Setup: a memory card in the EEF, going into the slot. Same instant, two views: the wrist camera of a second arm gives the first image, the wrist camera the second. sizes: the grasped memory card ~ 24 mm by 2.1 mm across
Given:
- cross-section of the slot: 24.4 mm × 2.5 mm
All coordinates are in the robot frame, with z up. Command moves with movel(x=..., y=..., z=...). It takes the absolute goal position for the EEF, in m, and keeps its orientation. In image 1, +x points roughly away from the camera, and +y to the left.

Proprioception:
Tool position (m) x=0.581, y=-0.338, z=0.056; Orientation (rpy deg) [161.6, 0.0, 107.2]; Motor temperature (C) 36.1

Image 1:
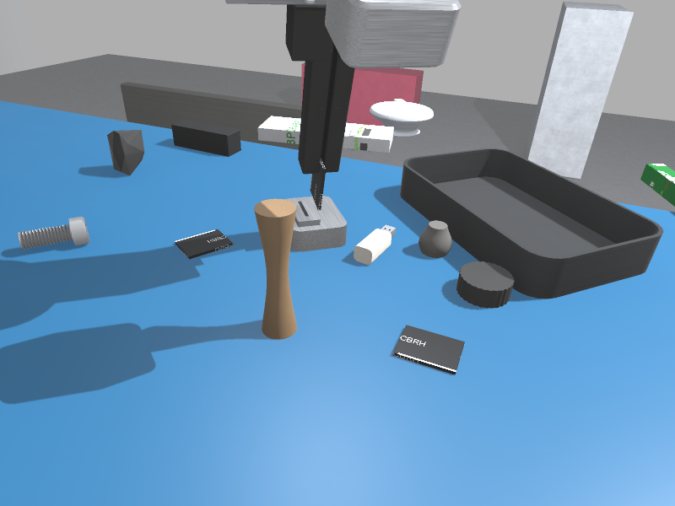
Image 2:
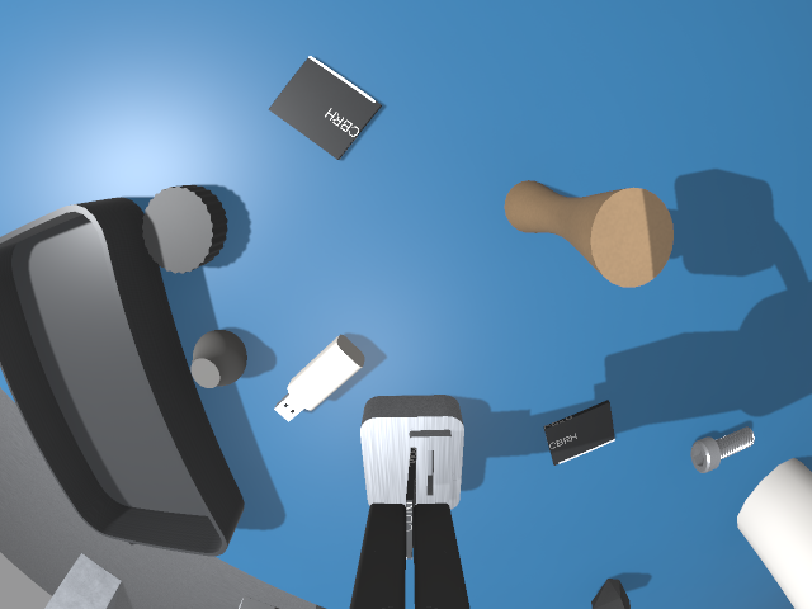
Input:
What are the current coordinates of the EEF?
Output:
x=0.581, y=-0.338, z=0.056
